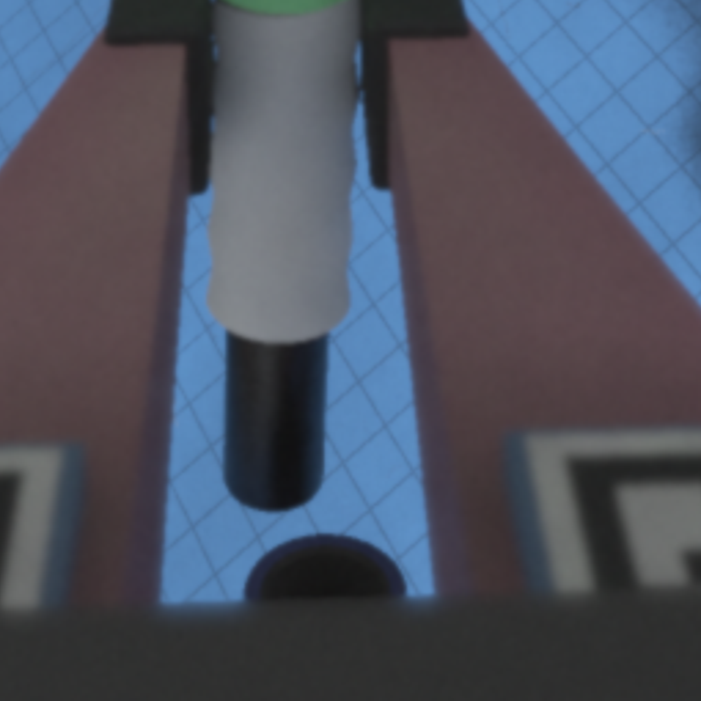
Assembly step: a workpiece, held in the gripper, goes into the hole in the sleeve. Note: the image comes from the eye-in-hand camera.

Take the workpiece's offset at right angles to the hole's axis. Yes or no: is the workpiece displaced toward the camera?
No
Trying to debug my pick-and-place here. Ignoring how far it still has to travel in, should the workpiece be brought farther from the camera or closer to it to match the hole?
Closer
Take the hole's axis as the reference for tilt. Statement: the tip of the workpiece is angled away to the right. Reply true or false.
false
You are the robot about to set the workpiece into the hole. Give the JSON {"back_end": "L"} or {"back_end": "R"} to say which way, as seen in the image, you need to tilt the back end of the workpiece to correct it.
{"back_end": "L"}
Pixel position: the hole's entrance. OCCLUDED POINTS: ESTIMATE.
x=325, y=592
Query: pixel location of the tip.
x=273, y=478
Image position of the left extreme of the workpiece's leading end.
x=225, y=478
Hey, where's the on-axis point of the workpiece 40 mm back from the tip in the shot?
x=285, y=63
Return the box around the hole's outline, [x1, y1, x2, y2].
[265, 549, 384, 639]
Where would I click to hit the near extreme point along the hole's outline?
x=327, y=639
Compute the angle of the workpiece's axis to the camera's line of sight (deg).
51°
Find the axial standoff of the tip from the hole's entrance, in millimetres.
1.8 mm
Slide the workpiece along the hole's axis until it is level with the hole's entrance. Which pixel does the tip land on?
x=273, y=496
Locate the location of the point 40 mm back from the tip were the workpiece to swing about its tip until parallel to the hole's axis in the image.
x=263, y=65
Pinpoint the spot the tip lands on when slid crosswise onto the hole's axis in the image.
x=325, y=574
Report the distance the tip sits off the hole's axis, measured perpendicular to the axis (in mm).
12.1 mm
